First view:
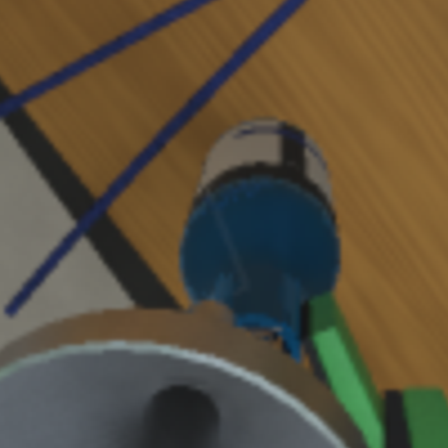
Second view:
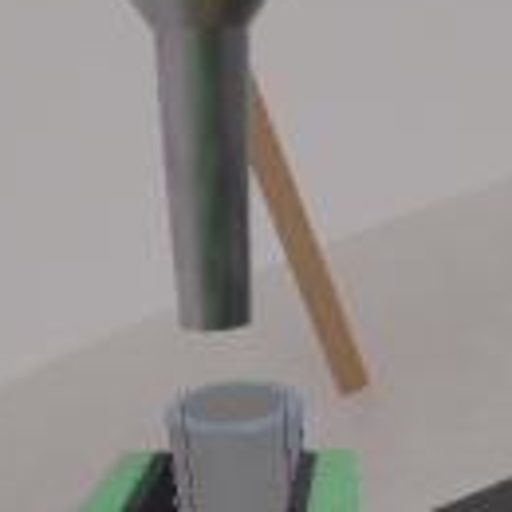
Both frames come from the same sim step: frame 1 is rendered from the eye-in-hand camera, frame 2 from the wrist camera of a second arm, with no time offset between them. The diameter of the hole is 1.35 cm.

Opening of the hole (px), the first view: [253, 359]
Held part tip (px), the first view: [208, 328]
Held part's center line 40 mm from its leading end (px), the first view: [181, 423]
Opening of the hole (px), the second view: [233, 403]
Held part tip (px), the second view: [216, 322]
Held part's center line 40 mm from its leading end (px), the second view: [201, 27]
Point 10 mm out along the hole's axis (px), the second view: [228, 328]
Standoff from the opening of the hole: 7.4 mm
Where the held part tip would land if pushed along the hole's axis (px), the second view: [220, 373]
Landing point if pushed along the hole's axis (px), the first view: [211, 312]
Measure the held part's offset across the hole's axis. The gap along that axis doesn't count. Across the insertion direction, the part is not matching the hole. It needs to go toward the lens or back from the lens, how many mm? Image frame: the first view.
Back from the lens, 8.2 mm.
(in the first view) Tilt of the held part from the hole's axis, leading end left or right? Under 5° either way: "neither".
neither
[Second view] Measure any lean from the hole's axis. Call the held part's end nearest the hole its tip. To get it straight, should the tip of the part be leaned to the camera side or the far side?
Lean it 4° to the far side.
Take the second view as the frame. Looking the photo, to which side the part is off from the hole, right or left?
Left
